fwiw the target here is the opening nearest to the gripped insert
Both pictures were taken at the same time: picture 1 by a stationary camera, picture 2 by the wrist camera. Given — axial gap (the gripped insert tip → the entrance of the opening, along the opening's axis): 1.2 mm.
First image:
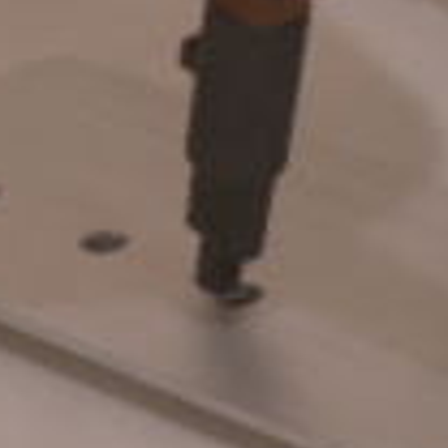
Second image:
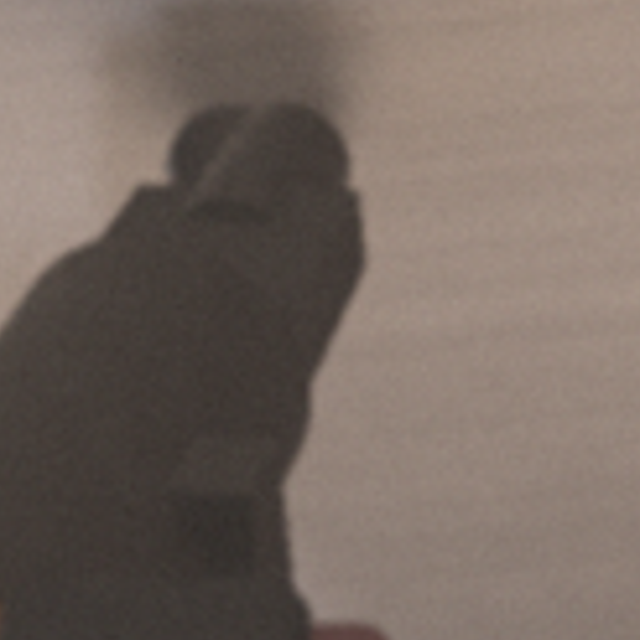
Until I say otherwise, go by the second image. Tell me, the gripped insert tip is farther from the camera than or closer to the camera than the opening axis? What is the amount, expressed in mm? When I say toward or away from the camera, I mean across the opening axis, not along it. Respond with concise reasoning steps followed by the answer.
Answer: The second image: tip at [292, 158], opening at [235, 167]
The first image: tip at [217, 281], opening at [238, 294]
Let g be the gap along the axis, d the offset away from the second image's camera, and s the offset to the right in the second image
s ≈ 2.3 mm
In the second image it looks -0.5 mm out along the axis: 0.44 g + 0.9 d - 0.02 s = -0.5
In the first image it looks 1.6 mm out along the axis: 0.9 g + 0.24 d + 0.36 s = 1.6
Solving: g = 1.1 mm, d = -1.1 mm
So: closer, 1.1 mm
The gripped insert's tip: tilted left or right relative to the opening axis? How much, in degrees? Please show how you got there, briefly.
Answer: Tip at [292, 158]
20 mm back along its center line: [133, 421]
If it were straight, that would be at [289, 421]
The difference has a component of 156.1 px left
At about 29.32 px/mm, that's 156.1 / 29.32 = 5.3 mm
Its rear end leans asin(5.3 / 20) = 15° that way, so its tip points right
So: right, 15°
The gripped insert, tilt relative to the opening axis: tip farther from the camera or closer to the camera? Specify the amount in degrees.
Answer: closer, 2°
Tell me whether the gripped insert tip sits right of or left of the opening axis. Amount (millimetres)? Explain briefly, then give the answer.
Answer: Tip at [292, 158], opening at [235, 167]
Gap along the axis ≈ 1.2 mm
Pushed straight in, it lands at [292, 145]
Its miss has a component of 56.6 px right
Scale that way ≈ 24.39 px/mm
Offset = 56.6 / 24.39 = 2.3 mm
So: right, 2.3 mm
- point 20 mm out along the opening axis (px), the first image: [227, 127]
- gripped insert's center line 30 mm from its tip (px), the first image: [250, 55]
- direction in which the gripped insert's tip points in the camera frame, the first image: [-0.10, 0.70, 0.71]
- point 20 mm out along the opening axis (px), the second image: [221, 428]
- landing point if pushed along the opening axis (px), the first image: [218, 291]
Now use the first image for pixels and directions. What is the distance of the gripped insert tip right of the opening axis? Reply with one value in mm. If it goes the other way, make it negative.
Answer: -2.2
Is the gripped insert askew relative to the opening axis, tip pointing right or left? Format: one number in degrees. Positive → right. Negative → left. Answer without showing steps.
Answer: -10
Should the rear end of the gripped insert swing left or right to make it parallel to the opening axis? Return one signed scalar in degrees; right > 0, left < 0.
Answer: -10
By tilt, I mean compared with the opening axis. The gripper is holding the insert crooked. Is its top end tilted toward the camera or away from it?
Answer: toward
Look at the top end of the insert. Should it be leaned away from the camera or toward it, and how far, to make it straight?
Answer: Away from the camera, 12 degrees
